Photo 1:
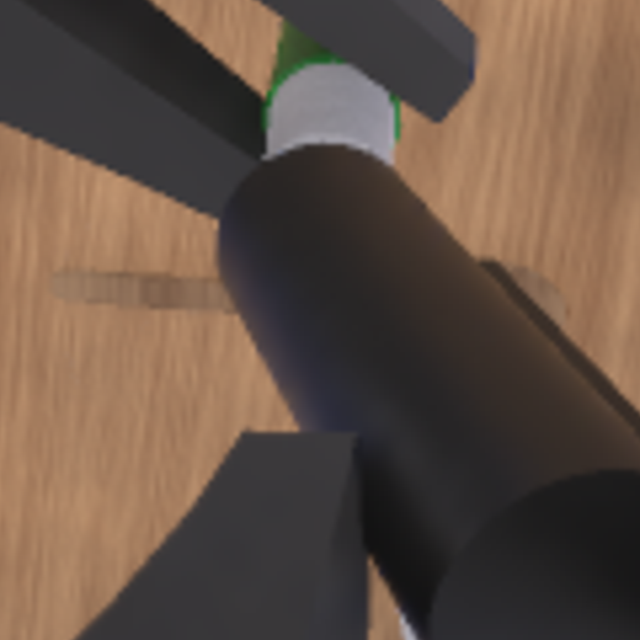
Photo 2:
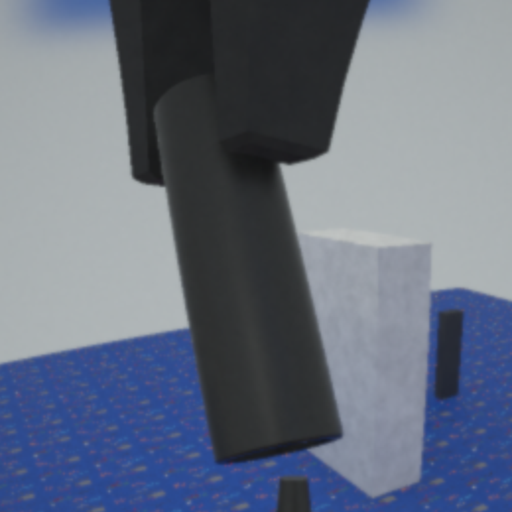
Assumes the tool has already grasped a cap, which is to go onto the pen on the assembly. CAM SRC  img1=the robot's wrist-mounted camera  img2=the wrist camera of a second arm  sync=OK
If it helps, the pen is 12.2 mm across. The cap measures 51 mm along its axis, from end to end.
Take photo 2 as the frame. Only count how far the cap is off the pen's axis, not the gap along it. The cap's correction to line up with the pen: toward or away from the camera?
Away

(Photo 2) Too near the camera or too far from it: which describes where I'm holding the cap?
Too near the camera.

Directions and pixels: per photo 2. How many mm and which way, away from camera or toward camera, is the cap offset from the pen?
1 mm toward the camera.

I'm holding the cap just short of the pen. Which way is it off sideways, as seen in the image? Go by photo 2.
Left.

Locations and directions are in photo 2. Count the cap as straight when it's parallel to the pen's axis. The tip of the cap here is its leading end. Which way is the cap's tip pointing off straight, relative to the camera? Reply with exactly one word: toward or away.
toward

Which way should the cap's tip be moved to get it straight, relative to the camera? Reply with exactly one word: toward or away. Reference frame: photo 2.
away

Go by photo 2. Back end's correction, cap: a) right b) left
a
